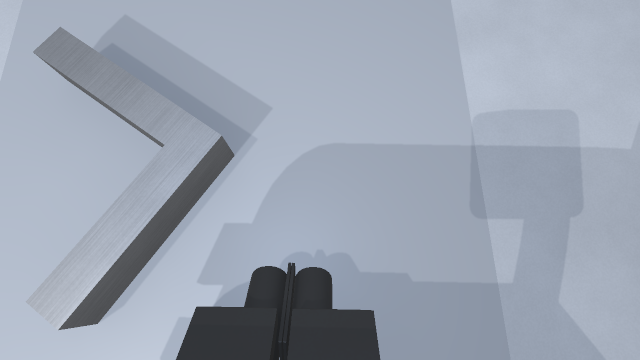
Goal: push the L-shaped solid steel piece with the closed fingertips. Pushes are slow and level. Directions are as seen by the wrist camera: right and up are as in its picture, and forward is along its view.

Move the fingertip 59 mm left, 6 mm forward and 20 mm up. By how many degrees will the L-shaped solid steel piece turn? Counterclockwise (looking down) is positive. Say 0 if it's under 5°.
-19

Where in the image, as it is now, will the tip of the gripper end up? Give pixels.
(129, 215)

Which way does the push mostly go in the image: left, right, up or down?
left

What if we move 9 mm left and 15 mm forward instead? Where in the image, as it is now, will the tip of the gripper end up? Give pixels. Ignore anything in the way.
(271, 264)

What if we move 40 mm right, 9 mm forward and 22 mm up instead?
(401, 207)
